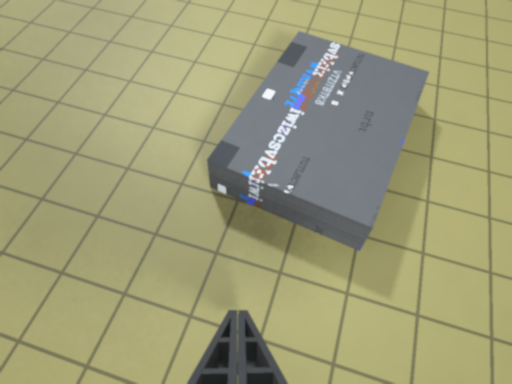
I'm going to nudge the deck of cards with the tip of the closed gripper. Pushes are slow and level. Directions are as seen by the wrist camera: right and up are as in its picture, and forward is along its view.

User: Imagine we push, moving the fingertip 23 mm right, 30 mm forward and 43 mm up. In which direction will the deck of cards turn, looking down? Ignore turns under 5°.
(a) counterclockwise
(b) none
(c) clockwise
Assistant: b

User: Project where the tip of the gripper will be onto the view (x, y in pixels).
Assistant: (298, 188)

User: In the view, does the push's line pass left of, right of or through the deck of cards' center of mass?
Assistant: Through it
